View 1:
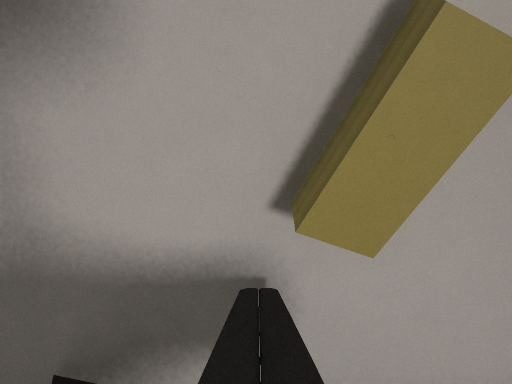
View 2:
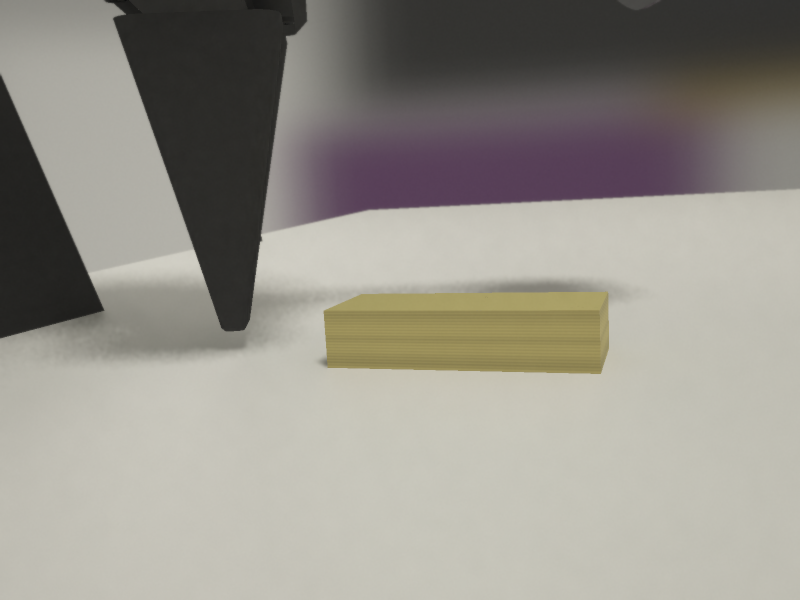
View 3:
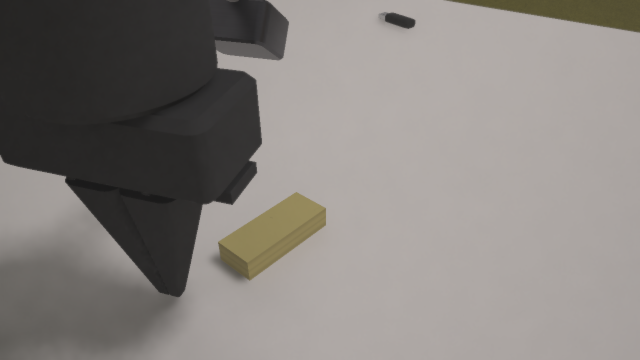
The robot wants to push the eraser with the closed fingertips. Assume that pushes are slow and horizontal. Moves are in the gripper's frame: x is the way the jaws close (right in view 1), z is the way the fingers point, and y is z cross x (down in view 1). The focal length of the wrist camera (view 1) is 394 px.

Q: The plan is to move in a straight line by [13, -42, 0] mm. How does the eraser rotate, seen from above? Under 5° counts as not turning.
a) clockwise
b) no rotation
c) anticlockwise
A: a
